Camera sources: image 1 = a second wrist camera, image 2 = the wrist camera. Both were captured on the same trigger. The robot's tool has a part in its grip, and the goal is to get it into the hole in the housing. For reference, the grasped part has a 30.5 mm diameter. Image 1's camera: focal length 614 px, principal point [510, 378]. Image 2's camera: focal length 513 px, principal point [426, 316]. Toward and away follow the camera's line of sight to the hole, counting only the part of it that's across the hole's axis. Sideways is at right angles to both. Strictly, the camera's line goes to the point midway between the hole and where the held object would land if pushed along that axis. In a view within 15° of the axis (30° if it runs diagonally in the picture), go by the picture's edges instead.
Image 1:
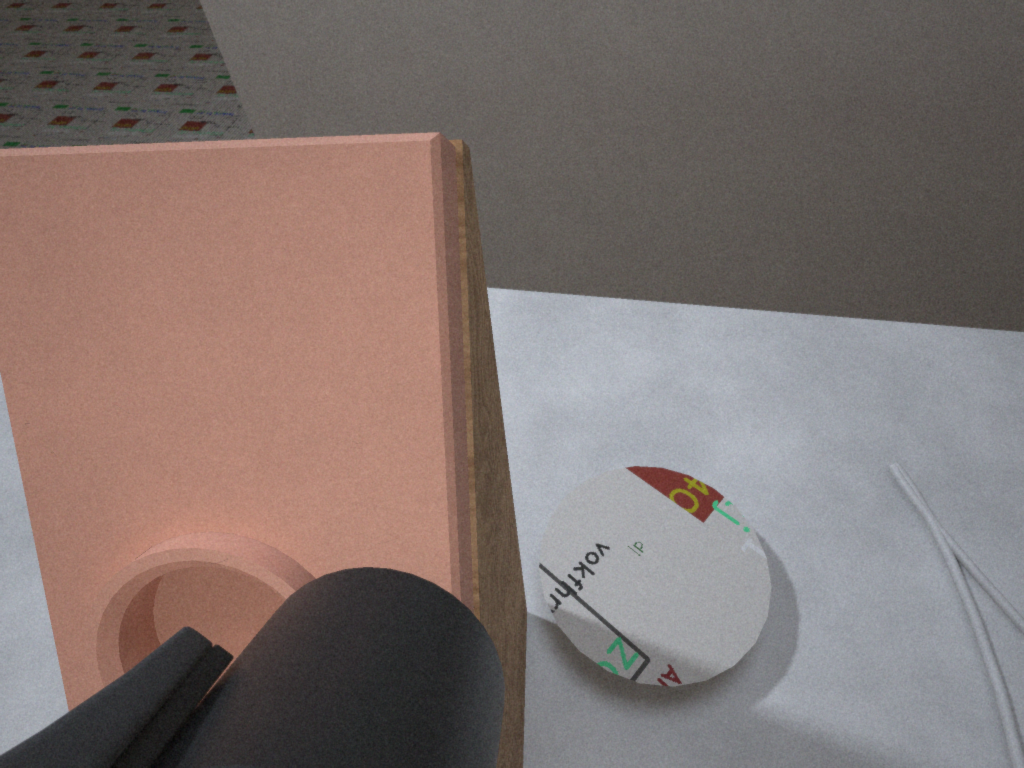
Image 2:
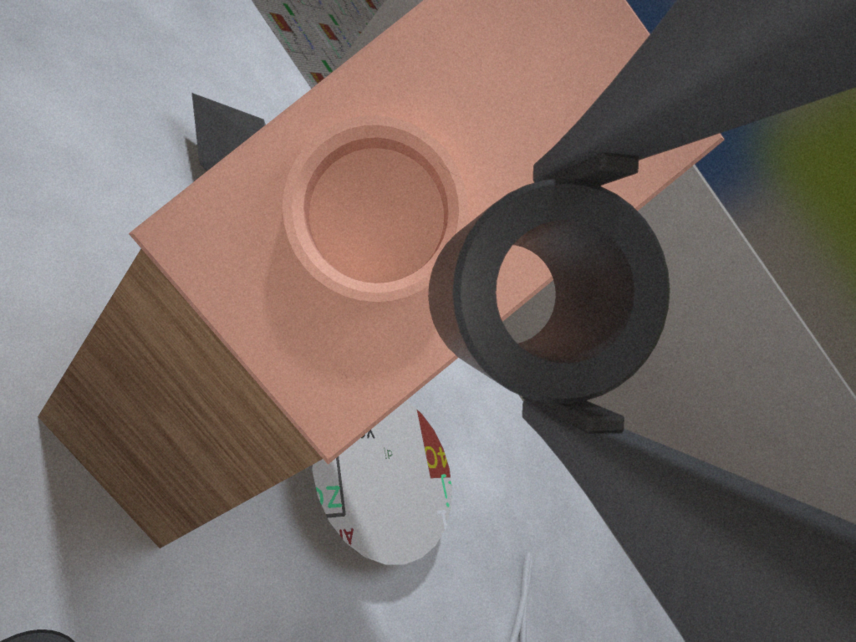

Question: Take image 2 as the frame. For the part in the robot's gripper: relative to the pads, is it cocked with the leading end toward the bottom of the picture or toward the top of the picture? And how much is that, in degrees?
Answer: 2° down

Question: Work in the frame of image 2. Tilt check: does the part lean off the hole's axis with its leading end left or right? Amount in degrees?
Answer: 1° left

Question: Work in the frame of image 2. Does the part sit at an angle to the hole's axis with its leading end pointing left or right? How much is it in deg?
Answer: 1° left

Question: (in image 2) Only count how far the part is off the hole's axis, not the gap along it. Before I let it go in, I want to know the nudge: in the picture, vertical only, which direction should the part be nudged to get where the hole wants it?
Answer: Up

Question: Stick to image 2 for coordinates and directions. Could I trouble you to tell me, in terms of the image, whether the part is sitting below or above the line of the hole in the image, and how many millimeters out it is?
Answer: Below, 17.7 mm

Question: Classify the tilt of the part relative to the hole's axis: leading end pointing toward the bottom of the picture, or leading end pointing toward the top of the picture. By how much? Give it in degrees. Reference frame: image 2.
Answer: 2° down

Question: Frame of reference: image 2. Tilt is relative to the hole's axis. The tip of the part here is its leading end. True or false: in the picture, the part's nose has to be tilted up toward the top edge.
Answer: True
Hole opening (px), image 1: [209, 669]
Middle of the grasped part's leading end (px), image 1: [379, 684]
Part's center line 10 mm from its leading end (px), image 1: [351, 748]
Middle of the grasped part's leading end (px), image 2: [507, 294]
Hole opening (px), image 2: [376, 209]
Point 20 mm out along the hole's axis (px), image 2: [375, 191]
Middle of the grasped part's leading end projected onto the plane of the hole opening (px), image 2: [493, 294]
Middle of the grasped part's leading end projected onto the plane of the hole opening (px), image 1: [403, 623]

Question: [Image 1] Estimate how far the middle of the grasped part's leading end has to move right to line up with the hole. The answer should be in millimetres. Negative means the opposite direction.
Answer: -20.1

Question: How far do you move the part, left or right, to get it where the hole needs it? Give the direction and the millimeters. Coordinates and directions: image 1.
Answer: 20.1 mm left
